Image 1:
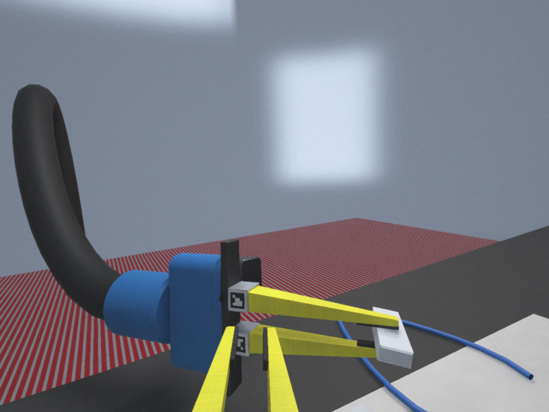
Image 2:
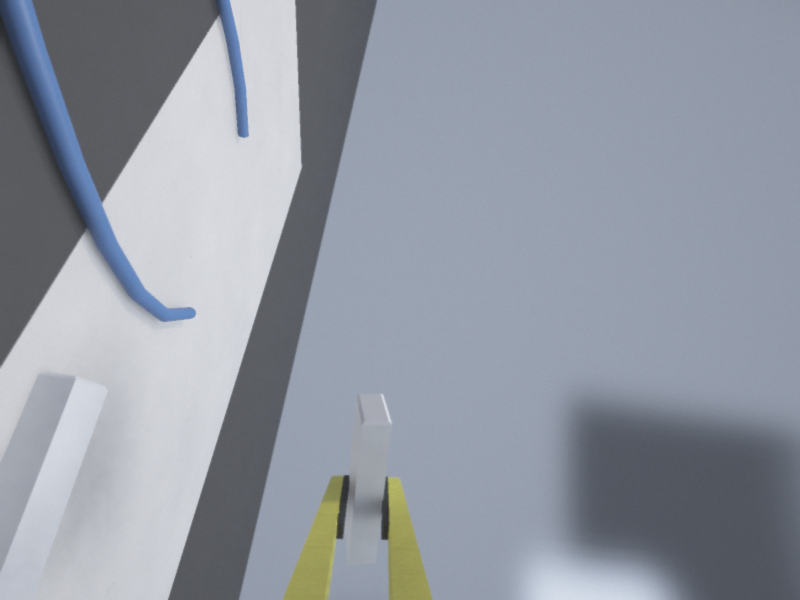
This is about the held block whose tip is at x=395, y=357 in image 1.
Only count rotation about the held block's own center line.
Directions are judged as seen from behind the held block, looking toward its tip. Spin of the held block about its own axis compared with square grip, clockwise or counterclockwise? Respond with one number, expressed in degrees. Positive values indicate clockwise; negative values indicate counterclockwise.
-9
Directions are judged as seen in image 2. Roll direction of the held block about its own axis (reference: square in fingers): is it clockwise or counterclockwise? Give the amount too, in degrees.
counterclockwise, 9°
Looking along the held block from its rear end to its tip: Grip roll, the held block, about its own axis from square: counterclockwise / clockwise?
counterclockwise
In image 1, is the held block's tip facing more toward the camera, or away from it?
toward
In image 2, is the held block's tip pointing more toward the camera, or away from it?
away
